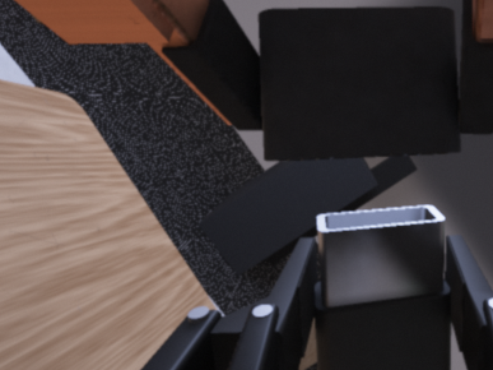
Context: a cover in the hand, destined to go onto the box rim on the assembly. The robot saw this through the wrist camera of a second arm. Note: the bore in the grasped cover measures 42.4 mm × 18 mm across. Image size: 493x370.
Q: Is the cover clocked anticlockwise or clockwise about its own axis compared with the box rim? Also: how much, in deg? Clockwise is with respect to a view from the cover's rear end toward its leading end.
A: Clockwise, 8°
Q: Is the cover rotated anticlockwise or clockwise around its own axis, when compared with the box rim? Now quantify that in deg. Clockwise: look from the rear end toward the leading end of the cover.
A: Clockwise, 8°
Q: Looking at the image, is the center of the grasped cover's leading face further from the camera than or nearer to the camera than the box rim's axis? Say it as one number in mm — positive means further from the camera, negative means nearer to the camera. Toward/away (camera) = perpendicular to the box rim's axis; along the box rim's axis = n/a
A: -26.2
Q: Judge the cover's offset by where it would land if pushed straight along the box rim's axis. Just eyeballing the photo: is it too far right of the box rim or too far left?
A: It's too far left.
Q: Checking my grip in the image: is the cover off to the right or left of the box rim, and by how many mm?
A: Left, 3.9 mm
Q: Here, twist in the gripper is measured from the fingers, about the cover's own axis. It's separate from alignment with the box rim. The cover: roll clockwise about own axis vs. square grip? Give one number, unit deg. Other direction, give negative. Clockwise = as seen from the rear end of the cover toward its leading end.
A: -12
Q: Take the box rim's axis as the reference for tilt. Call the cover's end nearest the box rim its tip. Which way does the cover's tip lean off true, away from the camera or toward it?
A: Toward
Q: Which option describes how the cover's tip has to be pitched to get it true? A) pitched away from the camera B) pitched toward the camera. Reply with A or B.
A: A
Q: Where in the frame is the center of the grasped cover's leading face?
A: [364, 157]
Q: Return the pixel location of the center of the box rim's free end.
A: [380, 217]
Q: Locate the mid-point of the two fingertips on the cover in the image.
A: [363, 106]
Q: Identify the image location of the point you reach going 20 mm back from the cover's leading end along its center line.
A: [361, 78]
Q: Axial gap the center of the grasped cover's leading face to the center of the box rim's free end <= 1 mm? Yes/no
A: No
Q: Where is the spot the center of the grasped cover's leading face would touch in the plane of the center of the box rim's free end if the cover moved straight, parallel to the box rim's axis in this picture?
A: [367, 251]
